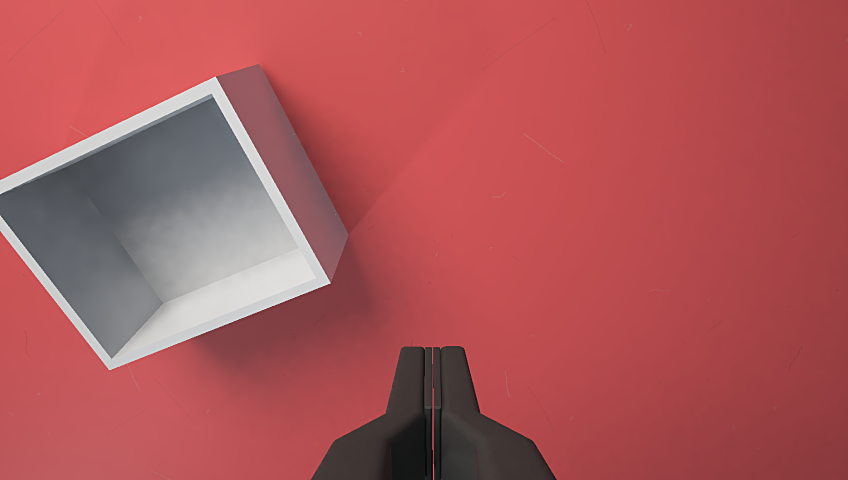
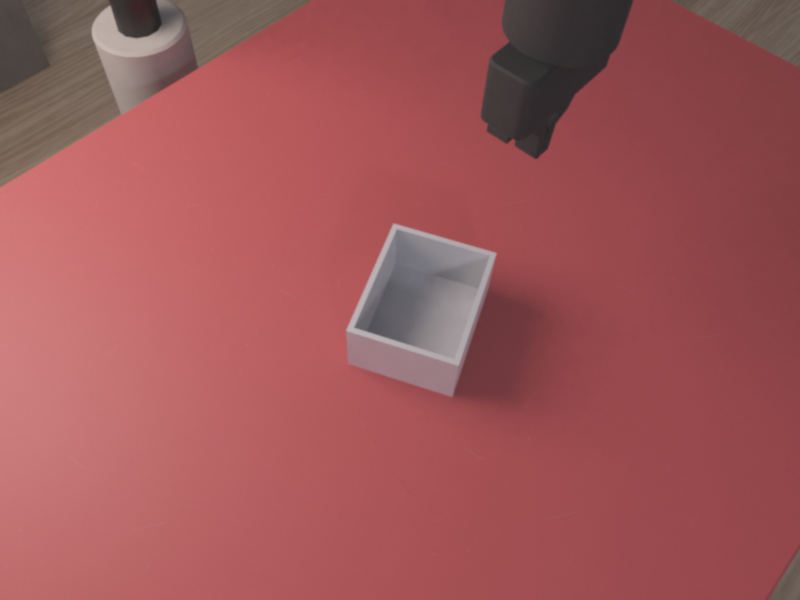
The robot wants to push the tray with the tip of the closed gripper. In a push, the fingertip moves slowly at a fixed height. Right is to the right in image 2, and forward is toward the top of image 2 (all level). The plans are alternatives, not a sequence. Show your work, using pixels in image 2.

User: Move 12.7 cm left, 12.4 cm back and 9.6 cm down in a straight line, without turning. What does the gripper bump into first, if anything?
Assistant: Path of the gripper's tip: [531, 146] to [341, 370]
Height above the table: 12.2 cm to 2.6 cm
After 16.0 cm, a finger hits the tray at [382, 337].
Answer: The tray

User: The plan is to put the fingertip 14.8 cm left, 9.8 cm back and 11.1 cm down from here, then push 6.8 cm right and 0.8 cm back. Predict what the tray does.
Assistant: Center of mass: [421, 312]
Path: [315, 348] to [407, 359]
Looking along the push, its line passes 3.7 cm right of the center of mass.
Pushing on the right turns it counterclockwise.
Answer: It slides, and turns counterclockwise by about 35° (seen from above).

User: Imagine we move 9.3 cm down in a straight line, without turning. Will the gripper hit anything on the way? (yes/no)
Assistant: Path of the gripper's tip: [531, 146] to [510, 230]
Height above the table: 12.2 cm to 2.9 cm
Nothing is in the way.
Answer: no

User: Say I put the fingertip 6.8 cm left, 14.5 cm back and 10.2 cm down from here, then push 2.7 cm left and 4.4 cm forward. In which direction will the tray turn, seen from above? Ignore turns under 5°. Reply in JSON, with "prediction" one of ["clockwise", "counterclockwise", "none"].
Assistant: Center of mass: [421, 312]
Path: [427, 402] to [388, 346]
Looking along the push, its line passes 3.7 cm left of the center of mass.
Pushing on the left turns it clockwise.
Answer: {"prediction": "clockwise"}

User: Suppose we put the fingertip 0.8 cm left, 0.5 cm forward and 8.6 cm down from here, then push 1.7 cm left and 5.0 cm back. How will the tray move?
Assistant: Center of mass: [421, 312]
Path: [500, 219] to [482, 272]
Looking along the push, its line passes 3.4 cm left of the center of mass.
Pushing on the left turns it clockwise.
Answer: It slides, and turns clockwise by about 10° (seen from above).

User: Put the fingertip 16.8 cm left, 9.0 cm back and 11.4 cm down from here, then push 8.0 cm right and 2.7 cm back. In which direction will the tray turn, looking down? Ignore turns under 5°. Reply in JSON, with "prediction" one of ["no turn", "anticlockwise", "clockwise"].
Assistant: Center of mass: [421, 312]
Path: [288, 339] to [396, 373]
Looking along the push, its line passes 5.0 cm right of the center of mass.
Pushing on the right turns it counterclockwise.
Answer: {"prediction": "anticlockwise"}
